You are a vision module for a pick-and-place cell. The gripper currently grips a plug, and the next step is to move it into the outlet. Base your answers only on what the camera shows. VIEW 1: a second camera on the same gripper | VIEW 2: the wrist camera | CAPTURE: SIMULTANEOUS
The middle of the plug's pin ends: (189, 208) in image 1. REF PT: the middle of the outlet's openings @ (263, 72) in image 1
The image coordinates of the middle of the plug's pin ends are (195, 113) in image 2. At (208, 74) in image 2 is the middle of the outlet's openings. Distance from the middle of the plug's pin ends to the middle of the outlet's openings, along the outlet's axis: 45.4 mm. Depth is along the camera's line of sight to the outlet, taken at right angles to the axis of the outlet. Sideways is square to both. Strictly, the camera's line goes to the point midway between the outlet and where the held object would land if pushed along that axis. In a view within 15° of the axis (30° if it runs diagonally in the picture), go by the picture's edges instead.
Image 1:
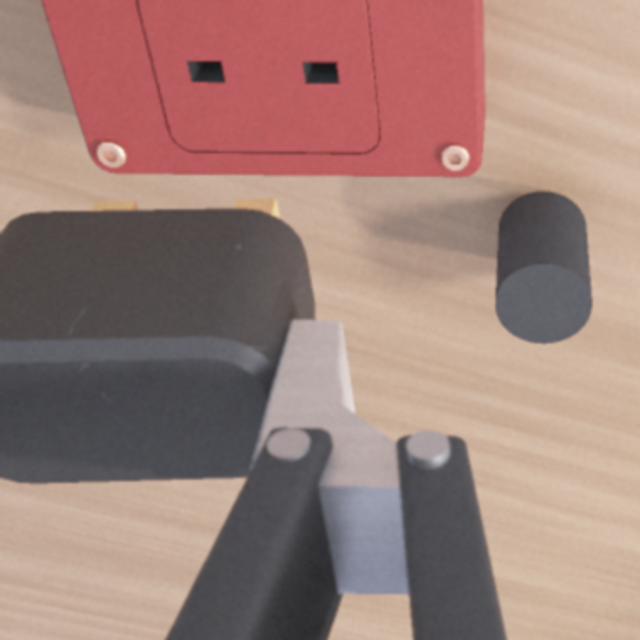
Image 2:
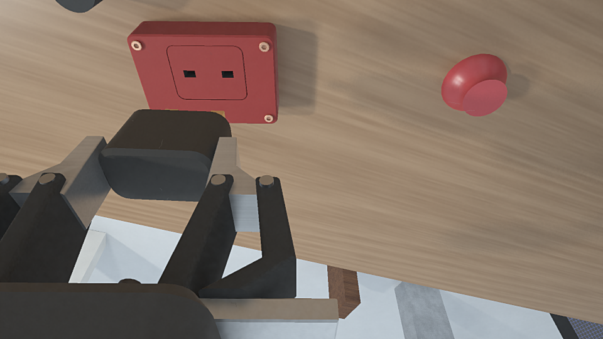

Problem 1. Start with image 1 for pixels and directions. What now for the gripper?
Tilt the plug's back end 3.8° to the left, pivoting on its tip. Move the plug 1.3 mm to the right and 4.3 mm toward the viewer. Then slide it straight in.
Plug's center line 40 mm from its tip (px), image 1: (130, 378)
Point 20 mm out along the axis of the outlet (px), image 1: (241, 119)
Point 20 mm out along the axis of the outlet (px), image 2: (201, 91)
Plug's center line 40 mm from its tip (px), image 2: (166, 165)
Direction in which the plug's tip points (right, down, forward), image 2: [0.05, -0.63, 0.77]
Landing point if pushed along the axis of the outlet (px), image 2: (213, 69)
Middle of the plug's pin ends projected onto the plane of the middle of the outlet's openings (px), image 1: (248, 86)
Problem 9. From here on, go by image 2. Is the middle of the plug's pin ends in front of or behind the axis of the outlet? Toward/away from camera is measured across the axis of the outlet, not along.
In front
